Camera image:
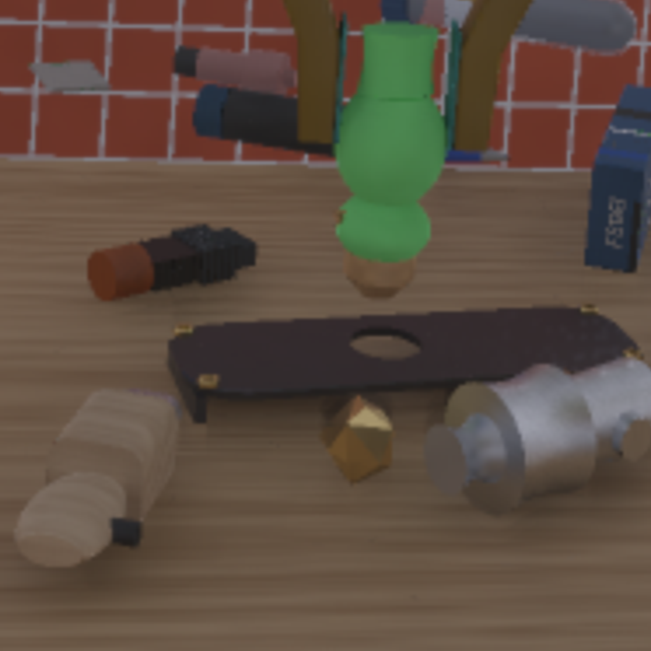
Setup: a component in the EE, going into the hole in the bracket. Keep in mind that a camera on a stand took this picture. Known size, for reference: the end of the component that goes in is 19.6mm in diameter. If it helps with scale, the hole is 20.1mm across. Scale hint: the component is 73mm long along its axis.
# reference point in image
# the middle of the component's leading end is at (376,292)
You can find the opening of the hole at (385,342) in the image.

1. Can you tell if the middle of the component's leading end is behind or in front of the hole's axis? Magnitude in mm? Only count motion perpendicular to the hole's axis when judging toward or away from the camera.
Unclear from this view: probably between 10 mm in front and 0 mm. A closer look or another angle would help.
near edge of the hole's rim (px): (384,358)
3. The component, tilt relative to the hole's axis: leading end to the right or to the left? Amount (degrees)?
left, 1°
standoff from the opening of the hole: 15 mm
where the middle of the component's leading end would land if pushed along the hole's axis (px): (372,345)
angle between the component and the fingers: 1°
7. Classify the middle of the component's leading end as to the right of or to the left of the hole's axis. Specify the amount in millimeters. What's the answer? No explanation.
left, 4 mm
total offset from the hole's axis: 4 mm
